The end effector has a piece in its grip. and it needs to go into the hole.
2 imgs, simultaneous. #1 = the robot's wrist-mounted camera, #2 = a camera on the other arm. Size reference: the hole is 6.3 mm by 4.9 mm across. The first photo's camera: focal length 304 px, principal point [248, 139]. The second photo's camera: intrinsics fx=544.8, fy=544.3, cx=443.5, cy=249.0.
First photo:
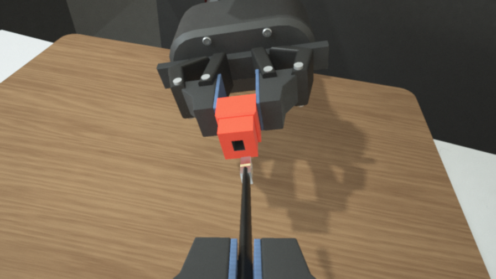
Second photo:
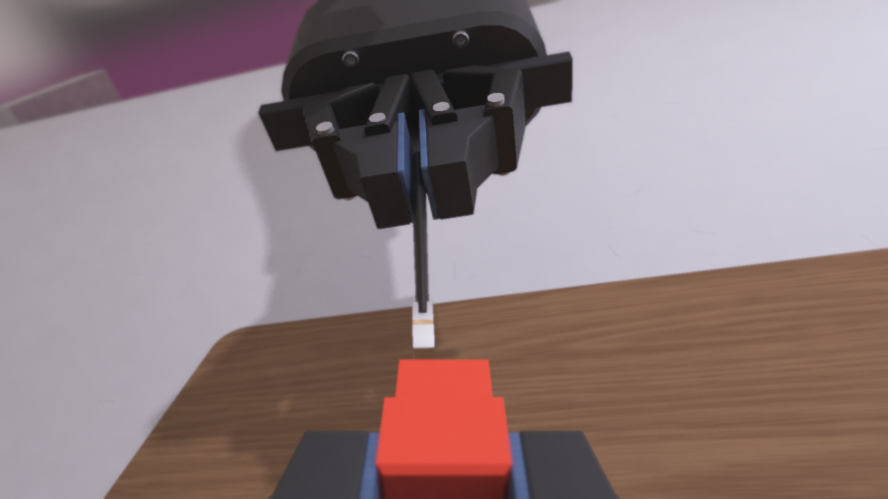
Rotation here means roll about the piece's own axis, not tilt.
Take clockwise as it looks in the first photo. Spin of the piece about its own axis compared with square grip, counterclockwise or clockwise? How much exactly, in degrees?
9.9° counterclockwise
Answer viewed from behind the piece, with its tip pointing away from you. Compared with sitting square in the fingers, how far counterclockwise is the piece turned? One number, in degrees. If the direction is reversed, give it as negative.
9.9
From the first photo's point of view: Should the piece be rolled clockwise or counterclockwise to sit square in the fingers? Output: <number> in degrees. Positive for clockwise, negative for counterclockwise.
9.9
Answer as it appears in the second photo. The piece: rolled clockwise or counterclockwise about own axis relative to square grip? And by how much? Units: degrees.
9.9° clockwise
